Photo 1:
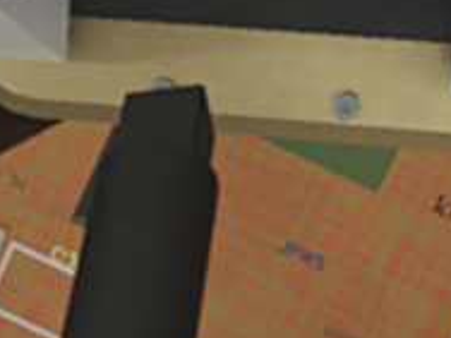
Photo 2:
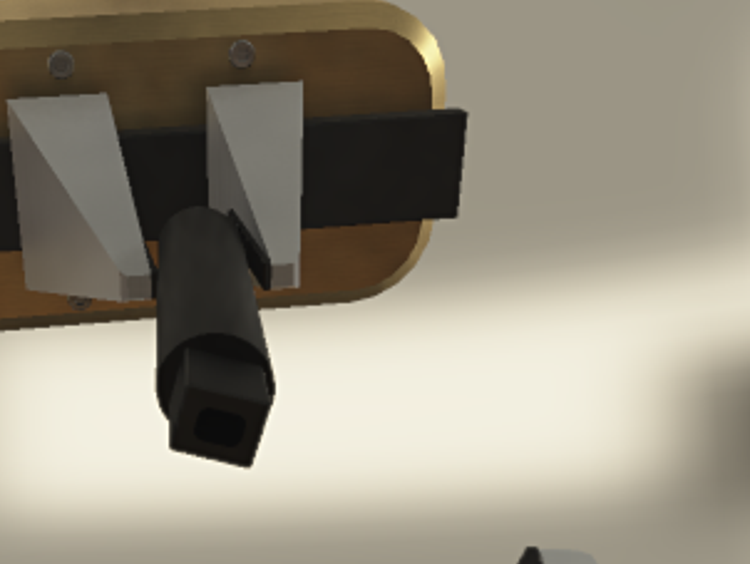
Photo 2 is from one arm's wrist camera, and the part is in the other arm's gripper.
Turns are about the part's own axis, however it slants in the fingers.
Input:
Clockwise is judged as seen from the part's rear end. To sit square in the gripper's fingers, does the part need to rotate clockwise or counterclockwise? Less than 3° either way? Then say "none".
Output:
Clockwise
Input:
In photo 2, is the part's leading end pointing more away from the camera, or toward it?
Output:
Toward
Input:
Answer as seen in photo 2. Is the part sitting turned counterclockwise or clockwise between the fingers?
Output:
Clockwise
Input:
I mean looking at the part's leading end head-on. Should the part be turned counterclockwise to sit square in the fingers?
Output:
Yes
